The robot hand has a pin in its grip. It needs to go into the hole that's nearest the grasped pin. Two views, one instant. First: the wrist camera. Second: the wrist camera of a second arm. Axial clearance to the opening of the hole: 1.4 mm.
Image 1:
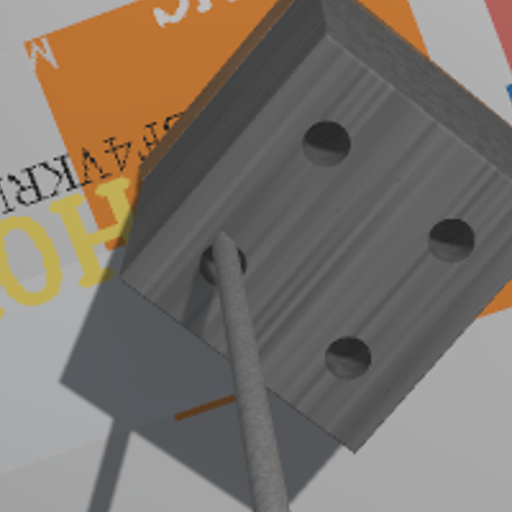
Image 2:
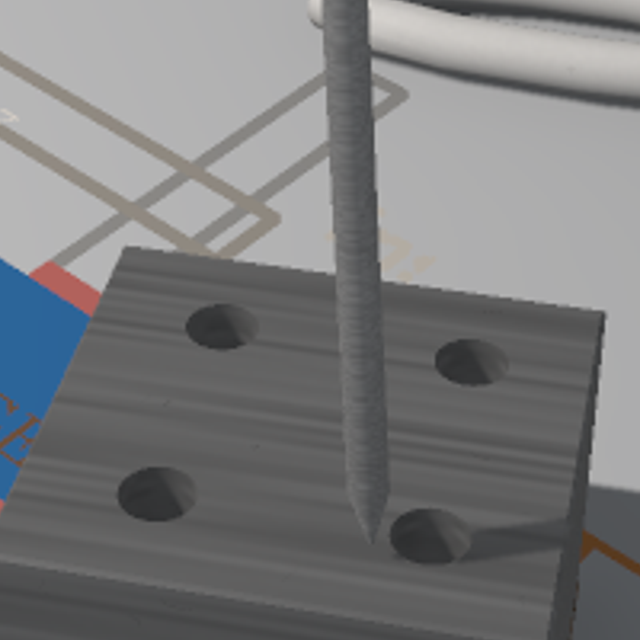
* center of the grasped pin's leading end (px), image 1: (221, 232)
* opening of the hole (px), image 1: (222, 264)
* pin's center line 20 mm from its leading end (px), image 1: (238, 328)
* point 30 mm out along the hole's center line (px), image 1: (209, 435)
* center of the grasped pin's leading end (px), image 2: (371, 542)
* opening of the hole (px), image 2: (430, 536)
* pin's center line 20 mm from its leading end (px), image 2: (357, 263)
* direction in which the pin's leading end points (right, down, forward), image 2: [0.05, 0.89, 0.45]
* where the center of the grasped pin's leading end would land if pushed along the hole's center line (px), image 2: (370, 558)
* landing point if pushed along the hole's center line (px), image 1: (222, 227)

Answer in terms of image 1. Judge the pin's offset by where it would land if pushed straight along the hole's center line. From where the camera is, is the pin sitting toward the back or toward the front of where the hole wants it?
front

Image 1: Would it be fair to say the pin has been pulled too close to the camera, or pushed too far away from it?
pulled

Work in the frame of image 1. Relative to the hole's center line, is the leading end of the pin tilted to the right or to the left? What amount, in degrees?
7° left

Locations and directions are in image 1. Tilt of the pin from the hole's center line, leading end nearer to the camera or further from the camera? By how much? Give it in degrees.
1° further

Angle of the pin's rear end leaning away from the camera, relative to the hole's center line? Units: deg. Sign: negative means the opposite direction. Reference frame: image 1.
-1
